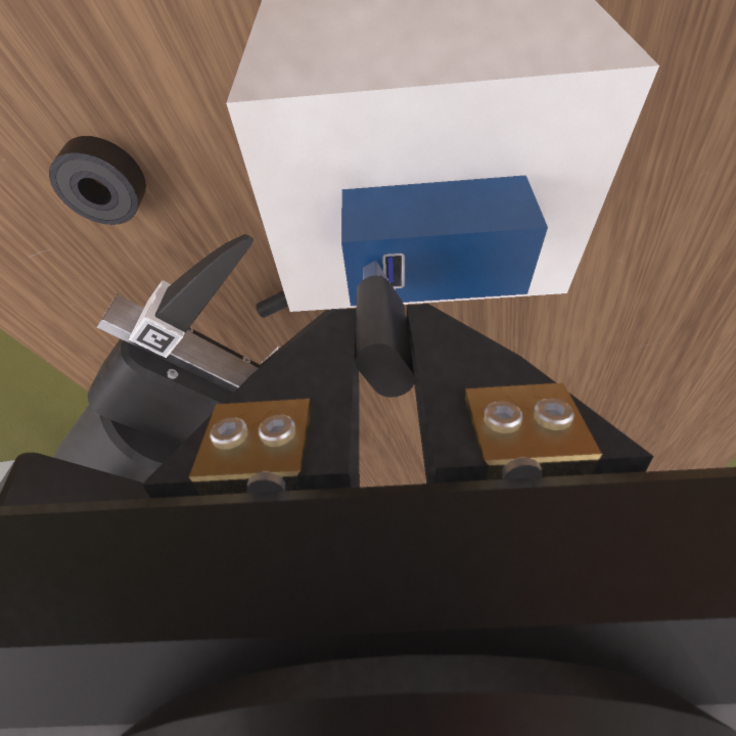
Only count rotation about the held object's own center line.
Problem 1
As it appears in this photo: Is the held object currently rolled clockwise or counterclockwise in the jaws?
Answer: counterclockwise
